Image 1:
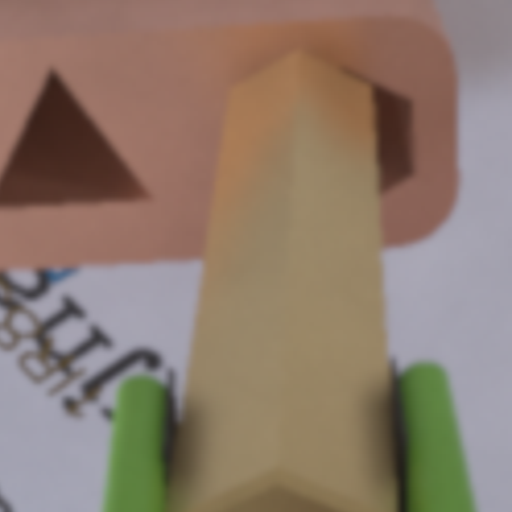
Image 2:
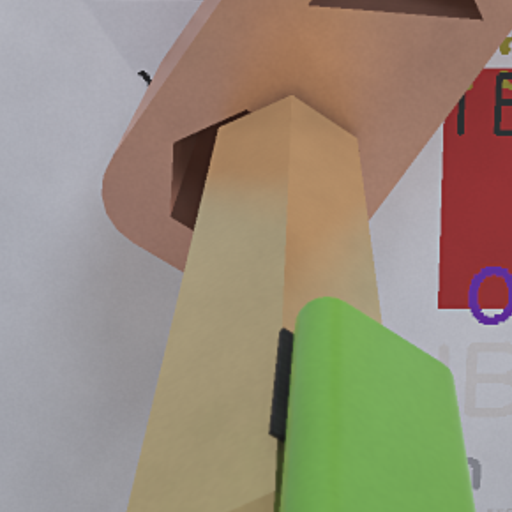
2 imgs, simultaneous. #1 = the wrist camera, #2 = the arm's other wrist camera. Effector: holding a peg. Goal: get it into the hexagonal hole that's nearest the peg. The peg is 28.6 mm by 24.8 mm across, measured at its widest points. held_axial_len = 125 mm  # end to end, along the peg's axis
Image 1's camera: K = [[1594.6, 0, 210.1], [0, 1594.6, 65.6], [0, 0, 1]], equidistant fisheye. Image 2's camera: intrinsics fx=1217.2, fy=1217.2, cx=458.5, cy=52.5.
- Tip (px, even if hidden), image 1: (302, 122)
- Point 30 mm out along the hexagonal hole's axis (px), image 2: (226, 255)
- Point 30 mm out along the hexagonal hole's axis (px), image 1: (355, 217)
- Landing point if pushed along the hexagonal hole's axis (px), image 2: (285, 167)
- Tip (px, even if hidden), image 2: (285, 168)
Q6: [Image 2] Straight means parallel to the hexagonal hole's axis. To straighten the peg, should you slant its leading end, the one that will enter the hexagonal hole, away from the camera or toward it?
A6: toward
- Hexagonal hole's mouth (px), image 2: (241, 184)
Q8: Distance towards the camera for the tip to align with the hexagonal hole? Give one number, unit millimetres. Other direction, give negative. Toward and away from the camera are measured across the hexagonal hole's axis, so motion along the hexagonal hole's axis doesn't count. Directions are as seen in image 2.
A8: -5
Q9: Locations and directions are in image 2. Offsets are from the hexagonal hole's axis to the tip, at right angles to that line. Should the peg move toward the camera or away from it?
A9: away
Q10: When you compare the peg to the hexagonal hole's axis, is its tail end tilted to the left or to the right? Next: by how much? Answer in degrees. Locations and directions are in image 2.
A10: 1° right
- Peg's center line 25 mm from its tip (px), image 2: (282, 217)
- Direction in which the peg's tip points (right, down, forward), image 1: [0.07, -0.36, 0.93]
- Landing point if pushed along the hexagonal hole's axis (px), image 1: (301, 120)
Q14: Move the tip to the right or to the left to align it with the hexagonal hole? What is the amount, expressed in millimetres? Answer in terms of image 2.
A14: 7 mm left
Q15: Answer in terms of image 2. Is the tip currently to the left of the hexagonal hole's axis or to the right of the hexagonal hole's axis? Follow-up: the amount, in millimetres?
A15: 7 mm right
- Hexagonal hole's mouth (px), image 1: (344, 142)
